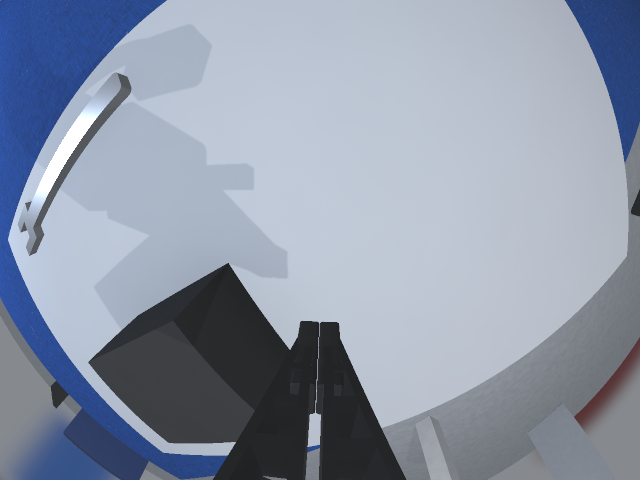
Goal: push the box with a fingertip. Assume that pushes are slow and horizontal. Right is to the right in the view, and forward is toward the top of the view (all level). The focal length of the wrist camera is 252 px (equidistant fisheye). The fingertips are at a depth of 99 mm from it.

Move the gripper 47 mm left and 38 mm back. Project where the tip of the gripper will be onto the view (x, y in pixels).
(229, 386)

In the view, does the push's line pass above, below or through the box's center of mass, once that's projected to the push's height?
Below it

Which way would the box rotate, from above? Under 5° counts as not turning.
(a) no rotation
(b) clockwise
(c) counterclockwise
b

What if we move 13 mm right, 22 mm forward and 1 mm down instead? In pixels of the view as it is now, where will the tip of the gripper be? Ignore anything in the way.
(354, 288)

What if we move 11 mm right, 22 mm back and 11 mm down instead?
(340, 356)

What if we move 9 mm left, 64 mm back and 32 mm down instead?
(307, 381)

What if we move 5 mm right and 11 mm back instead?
(330, 356)

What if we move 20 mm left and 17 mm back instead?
(276, 362)

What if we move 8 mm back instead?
(319, 351)
